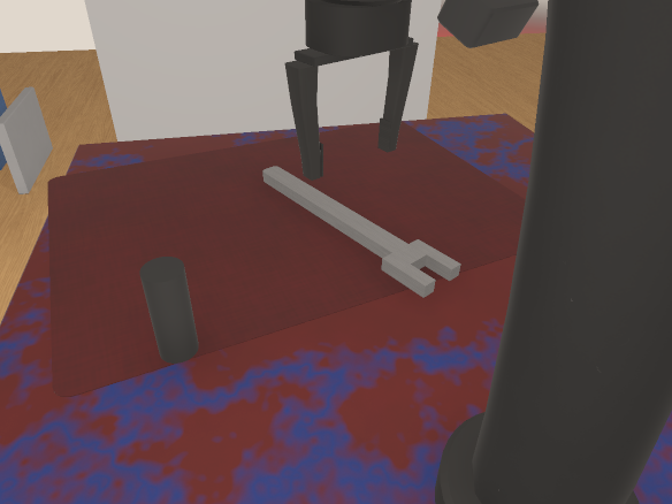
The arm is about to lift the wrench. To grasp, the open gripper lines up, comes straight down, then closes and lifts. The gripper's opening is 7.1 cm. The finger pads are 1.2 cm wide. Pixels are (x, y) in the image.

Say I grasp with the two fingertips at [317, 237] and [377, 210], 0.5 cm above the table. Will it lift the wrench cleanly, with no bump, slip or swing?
Yes.
